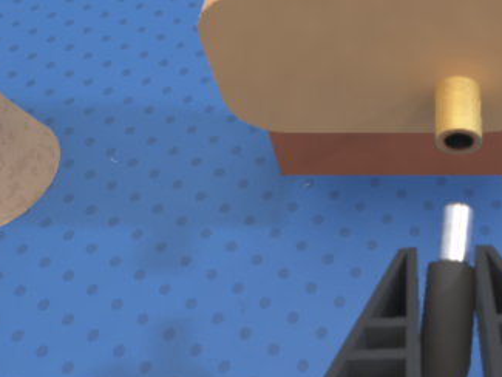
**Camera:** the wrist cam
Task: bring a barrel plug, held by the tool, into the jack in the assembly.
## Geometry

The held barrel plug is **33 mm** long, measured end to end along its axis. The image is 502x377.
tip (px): (459, 205)
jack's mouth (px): (458, 141)
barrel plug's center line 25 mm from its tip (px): (444, 354)
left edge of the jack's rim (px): (443, 141)
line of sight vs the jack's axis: 57°
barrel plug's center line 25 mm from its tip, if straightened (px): (462, 347)
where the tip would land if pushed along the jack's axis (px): (457, 156)
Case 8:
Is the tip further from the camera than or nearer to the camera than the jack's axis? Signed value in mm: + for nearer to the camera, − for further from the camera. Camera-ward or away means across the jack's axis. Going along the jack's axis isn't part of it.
-5
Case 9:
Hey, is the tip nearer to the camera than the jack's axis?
no
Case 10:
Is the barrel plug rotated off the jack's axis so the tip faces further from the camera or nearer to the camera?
nearer
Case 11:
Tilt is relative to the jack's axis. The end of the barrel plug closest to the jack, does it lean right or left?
It leans right.
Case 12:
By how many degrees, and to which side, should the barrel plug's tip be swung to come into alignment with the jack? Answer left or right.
7 degrees, left
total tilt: 14°
